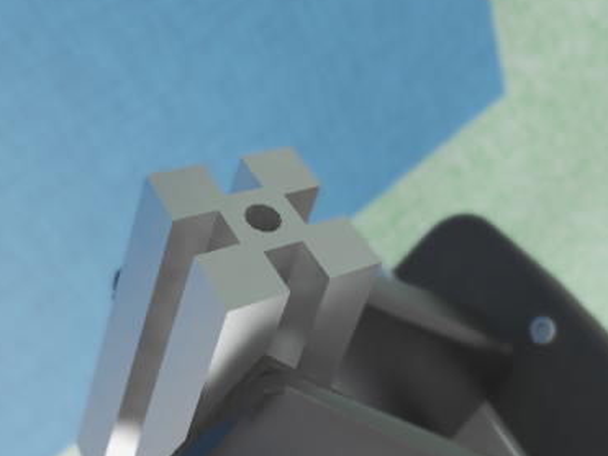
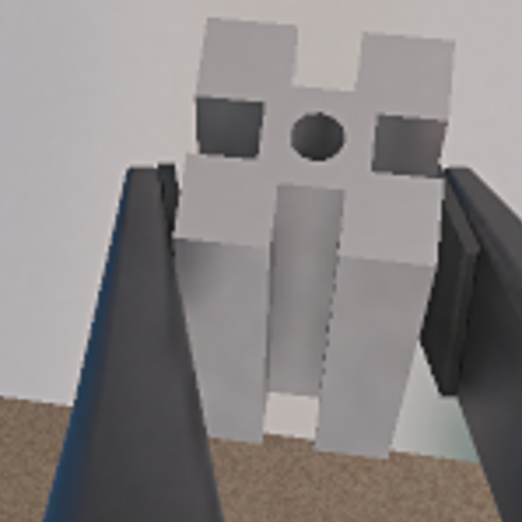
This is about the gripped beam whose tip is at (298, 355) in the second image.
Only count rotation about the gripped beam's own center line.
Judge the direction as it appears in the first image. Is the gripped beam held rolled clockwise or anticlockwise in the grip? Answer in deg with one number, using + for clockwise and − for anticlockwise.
-10

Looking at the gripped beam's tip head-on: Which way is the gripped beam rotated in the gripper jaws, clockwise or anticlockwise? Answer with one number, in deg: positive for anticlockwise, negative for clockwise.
10

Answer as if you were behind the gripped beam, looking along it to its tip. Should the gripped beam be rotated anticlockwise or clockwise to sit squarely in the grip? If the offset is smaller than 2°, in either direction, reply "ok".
anticlockwise

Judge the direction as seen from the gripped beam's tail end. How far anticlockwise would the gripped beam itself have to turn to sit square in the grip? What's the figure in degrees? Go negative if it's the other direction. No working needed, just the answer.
10

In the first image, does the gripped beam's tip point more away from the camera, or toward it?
toward
